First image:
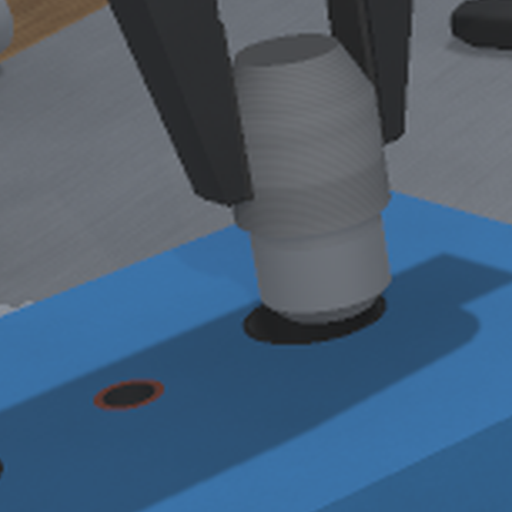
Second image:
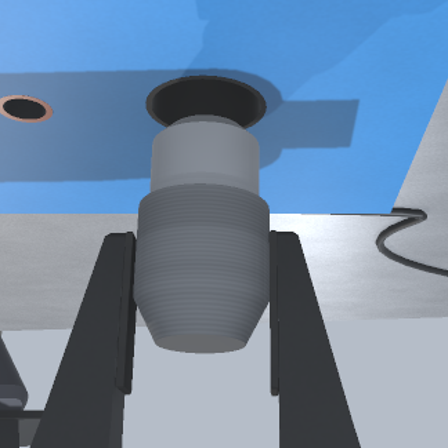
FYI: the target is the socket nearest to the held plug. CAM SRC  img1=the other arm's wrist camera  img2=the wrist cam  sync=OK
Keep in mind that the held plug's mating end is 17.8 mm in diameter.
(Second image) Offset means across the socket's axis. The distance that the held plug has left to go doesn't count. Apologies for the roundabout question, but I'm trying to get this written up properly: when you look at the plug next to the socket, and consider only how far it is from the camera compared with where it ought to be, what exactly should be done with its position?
Move it closer to the camera
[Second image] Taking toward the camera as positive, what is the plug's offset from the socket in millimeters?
-4.1 mm
